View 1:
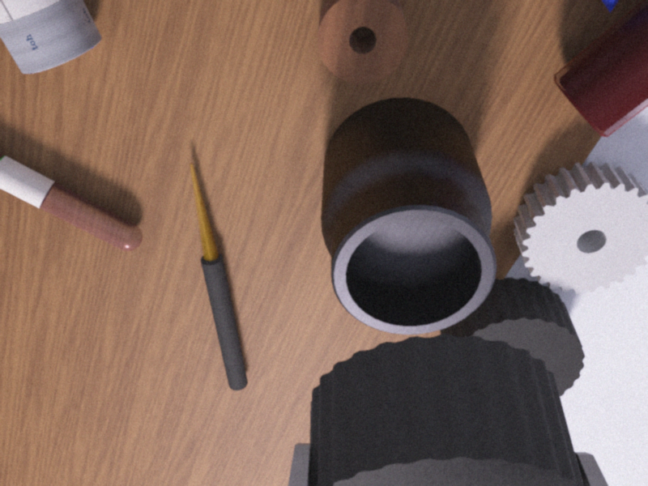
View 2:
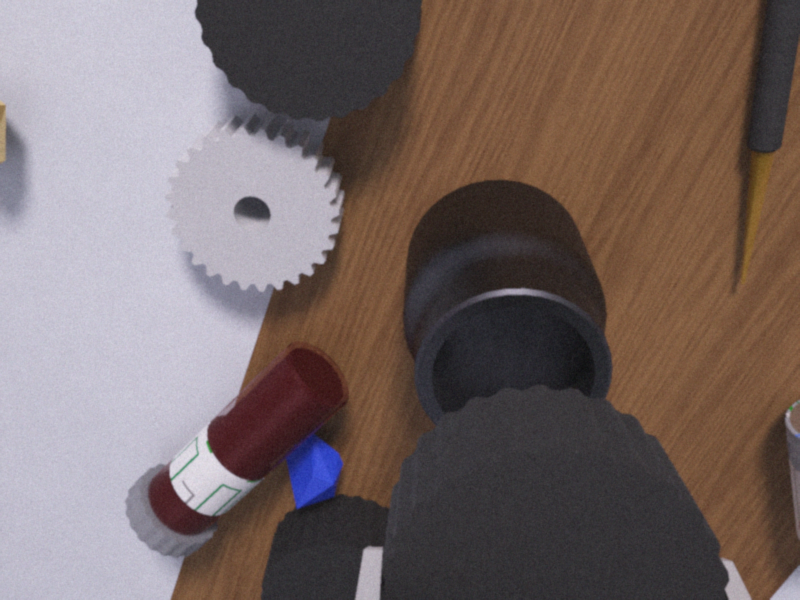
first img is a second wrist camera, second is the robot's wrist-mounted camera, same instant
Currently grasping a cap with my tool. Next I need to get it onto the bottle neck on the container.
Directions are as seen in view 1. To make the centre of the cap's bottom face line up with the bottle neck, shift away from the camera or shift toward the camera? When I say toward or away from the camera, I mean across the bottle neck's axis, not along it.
away
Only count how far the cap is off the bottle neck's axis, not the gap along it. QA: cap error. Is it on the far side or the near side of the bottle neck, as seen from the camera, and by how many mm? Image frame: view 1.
Near side, 1.0 mm
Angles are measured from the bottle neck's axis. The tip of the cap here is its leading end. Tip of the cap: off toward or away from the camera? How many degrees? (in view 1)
Toward, 12°
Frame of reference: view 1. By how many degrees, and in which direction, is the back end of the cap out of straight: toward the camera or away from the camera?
12°, away from the camera
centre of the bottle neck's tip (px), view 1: (413, 276)
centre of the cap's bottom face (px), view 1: (431, 402)
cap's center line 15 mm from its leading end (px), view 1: (439, 468)
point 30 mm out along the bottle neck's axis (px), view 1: (424, 354)
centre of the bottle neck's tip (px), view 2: (512, 378)
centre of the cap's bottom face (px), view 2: (534, 521)
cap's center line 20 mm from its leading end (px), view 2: (548, 588)
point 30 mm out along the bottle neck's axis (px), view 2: (526, 461)
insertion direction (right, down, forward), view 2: [0.04, -0.47, 0.88]
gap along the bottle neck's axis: 45.6 mm
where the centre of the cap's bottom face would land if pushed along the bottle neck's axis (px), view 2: (512, 381)
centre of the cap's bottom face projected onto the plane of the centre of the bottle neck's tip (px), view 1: (413, 274)
